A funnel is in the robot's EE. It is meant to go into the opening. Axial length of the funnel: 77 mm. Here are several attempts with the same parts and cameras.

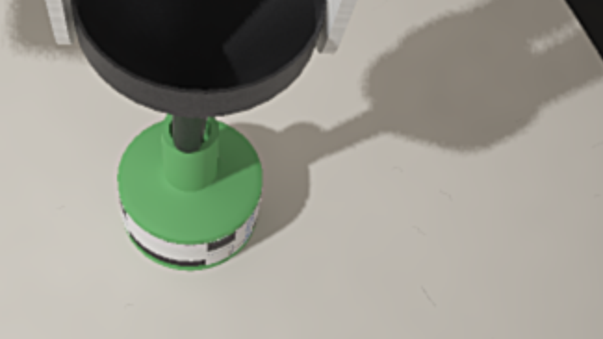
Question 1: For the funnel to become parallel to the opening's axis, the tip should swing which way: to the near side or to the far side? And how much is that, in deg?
near side, 7°

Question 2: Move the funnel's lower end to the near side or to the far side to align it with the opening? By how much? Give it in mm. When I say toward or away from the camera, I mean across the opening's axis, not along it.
far side, 5.2 mm
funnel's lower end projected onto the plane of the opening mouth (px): (188, 142)

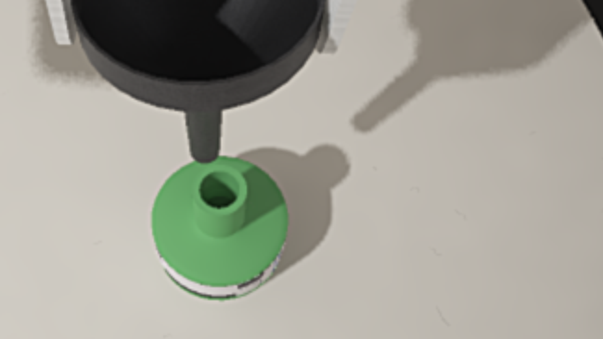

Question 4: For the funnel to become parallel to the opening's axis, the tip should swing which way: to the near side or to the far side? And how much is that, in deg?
far side, 5°

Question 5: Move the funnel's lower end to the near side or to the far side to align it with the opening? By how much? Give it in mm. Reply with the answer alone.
near side, 3.8 mm
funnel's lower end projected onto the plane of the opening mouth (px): (206, 179)

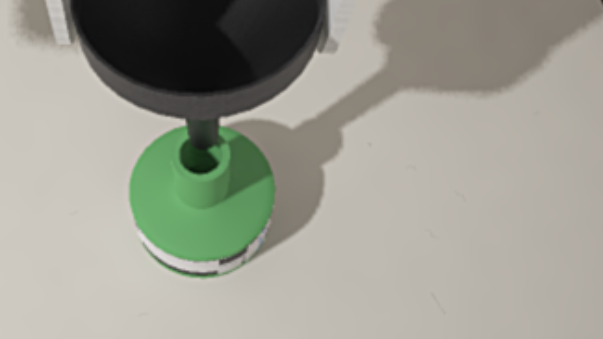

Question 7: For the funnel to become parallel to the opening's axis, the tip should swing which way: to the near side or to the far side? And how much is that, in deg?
0°

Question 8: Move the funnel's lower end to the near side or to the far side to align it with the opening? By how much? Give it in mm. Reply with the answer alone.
near side, 4.8 mm
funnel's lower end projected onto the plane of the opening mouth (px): (203, 140)

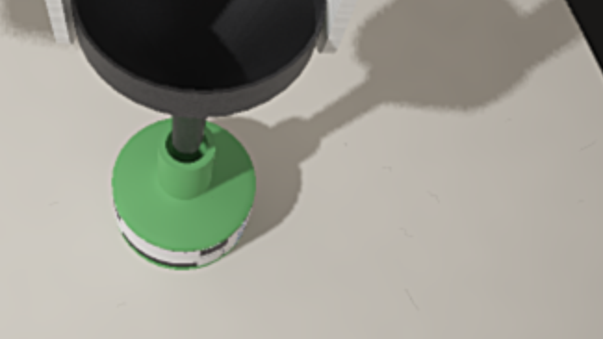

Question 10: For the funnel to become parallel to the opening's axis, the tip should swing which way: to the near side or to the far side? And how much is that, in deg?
0°

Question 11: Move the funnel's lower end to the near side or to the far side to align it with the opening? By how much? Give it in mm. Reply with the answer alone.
far side, 0.7 mm
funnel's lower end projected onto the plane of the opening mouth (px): (186, 146)

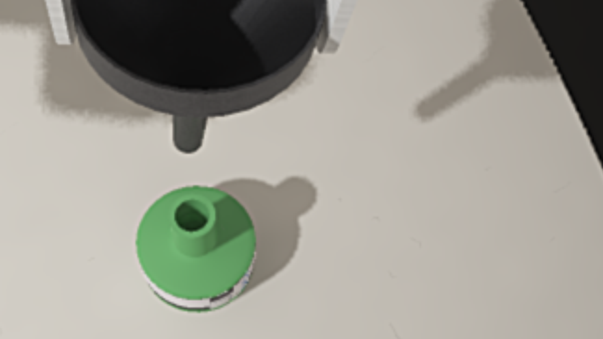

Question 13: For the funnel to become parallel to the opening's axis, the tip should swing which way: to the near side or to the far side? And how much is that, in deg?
near side, 1°

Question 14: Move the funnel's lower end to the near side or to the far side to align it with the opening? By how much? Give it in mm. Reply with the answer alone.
far side, 0.4 mm
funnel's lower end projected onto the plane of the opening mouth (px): (197, 215)

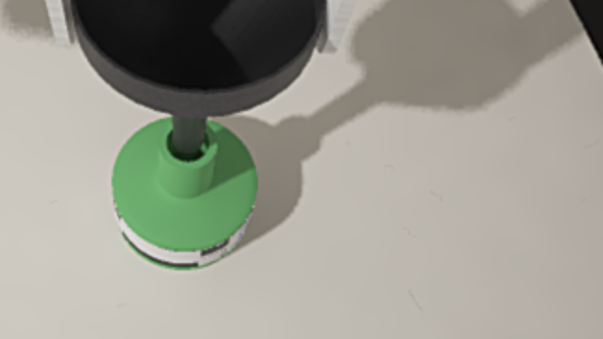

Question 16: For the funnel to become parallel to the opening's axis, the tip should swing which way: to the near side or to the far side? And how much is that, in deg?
0°

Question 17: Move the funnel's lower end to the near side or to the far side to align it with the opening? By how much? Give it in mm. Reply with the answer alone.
0.0 mm
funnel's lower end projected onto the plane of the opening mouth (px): (187, 142)

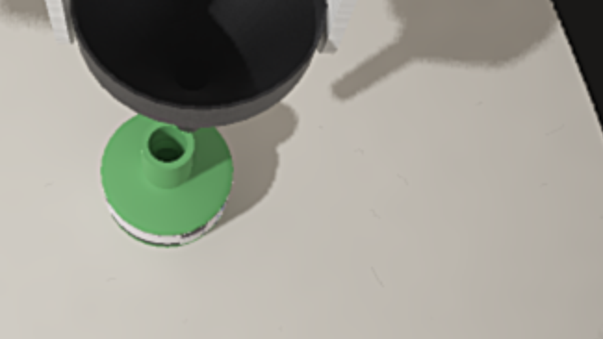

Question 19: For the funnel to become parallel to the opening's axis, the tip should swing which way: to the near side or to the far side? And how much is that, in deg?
0°

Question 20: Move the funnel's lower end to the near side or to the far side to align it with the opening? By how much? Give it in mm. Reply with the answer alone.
0.0 mm
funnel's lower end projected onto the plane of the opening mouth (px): (186, 145)

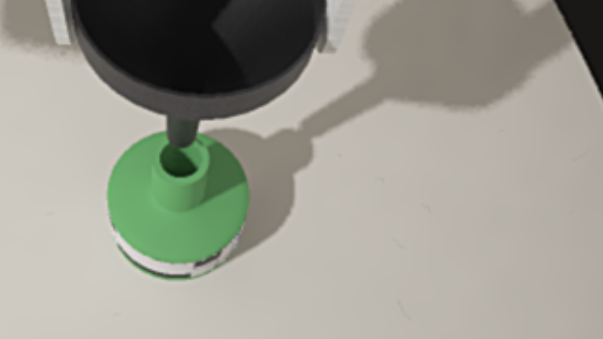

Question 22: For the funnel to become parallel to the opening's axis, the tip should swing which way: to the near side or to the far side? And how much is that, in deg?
near side, 2°

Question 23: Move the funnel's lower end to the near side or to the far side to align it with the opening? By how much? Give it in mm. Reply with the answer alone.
near side, 3.6 mm
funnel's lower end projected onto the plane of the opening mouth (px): (180, 148)
